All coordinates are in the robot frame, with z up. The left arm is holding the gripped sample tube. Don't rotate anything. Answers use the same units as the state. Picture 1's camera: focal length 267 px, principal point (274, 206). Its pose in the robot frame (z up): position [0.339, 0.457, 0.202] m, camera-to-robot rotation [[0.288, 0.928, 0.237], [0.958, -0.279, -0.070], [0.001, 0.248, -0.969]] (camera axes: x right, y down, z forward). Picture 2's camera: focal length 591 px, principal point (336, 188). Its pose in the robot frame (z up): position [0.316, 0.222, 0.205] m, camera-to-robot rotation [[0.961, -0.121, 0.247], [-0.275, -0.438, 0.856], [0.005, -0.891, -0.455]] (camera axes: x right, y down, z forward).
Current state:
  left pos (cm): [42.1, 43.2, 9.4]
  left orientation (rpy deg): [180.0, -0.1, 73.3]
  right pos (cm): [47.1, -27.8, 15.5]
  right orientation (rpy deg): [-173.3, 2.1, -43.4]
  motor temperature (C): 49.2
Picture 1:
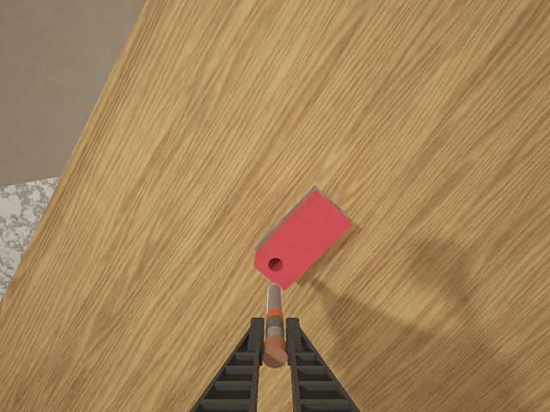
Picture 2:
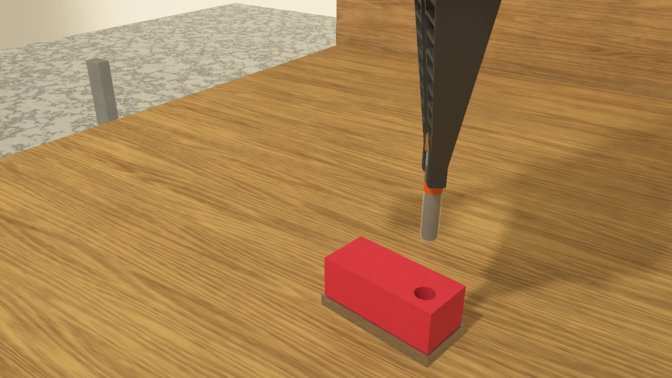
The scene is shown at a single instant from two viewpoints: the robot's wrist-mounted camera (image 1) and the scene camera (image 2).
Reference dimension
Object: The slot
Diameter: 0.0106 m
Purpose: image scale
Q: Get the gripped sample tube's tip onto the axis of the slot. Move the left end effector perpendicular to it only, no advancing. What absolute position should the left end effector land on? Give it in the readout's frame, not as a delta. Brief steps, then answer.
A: Now at [42.1, 43.2, 9.4]
Move by [0.1, 0.0, 0.0]
x: 42.1 + 0.1 = 42.2
y: 43.2 + 0.0 = 43.2
z: 9.4 + 0.0 = 9.4
Answer: [42.2, 43.2, 9.4]
